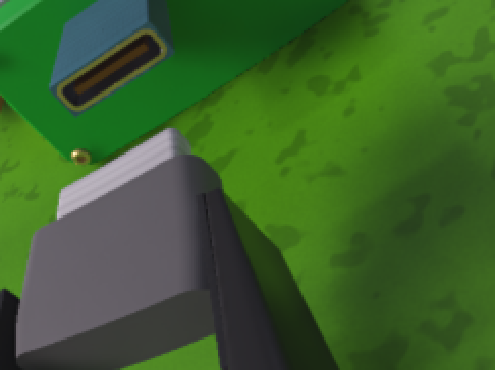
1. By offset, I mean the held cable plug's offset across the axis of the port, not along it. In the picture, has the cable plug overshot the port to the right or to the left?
It has overshot to the right.

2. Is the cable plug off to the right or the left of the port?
It's off to the right.

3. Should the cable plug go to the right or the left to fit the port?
It should go to the left.
